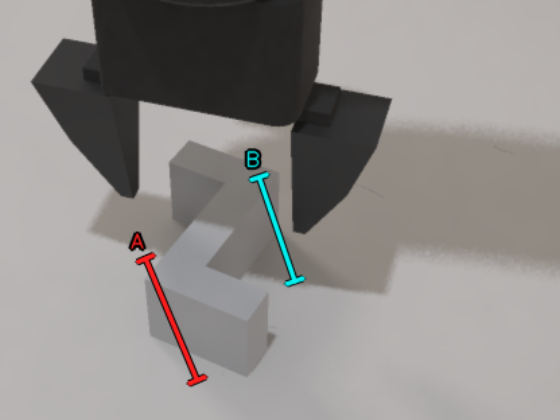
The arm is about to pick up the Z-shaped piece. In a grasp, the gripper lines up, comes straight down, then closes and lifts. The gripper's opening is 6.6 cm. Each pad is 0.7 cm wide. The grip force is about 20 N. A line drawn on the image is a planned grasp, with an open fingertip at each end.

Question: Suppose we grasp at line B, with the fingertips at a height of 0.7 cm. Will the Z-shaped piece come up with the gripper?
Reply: No
